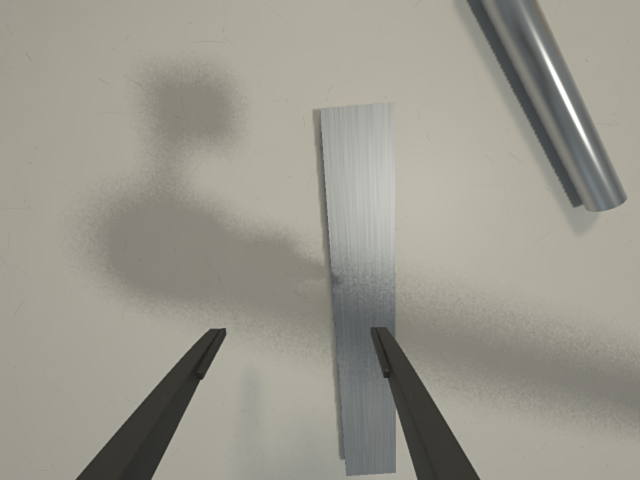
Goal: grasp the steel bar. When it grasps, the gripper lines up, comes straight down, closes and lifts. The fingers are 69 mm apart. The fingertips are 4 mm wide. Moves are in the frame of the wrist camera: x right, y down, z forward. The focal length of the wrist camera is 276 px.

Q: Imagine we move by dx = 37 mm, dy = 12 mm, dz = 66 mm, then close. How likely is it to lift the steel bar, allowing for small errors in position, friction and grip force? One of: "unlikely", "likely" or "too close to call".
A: likely

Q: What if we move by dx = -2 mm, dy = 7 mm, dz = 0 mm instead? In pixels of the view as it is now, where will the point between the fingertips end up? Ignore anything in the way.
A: [294, 346]

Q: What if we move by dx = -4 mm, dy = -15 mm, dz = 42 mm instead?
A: [297, 285]

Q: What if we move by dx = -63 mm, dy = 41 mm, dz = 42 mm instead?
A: [204, 373]
